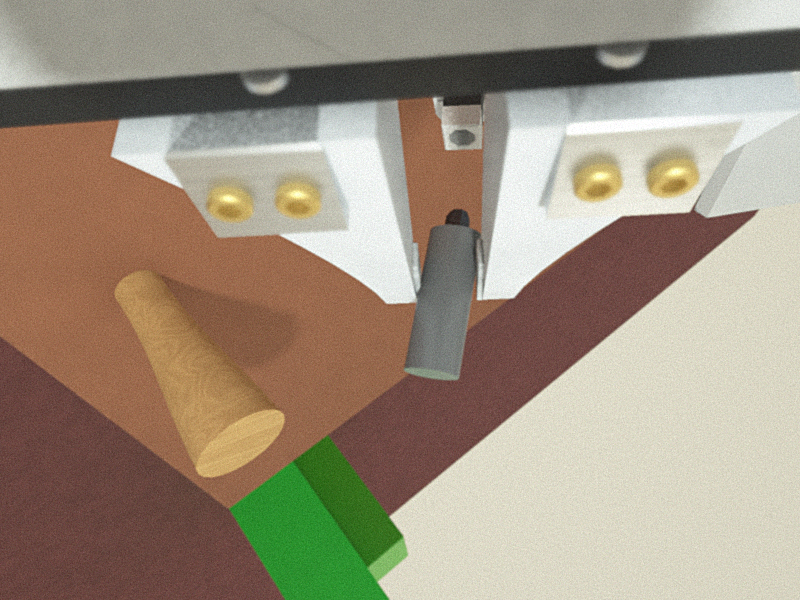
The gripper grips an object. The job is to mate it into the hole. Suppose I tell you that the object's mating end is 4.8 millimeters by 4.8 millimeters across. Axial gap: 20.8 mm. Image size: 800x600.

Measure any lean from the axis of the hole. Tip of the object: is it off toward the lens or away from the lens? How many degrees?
Toward the lens, 4.5°

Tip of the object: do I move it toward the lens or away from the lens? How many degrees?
Away from the lens, 4.5°

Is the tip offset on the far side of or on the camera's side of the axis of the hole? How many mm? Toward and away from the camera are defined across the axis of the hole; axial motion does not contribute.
Camera's side, 2 mm

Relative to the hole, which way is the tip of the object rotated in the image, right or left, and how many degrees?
Right, 5.9 degrees

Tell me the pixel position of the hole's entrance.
(461, 138)

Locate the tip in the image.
(459, 213)

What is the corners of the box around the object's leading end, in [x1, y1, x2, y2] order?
[450, 208, 467, 217]

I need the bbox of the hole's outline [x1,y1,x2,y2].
[449, 130, 474, 146]

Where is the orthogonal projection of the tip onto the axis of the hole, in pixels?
(457, 217)

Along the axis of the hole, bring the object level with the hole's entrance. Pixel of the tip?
(463, 133)

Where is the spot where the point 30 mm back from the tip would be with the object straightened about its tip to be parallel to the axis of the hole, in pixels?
(451, 347)
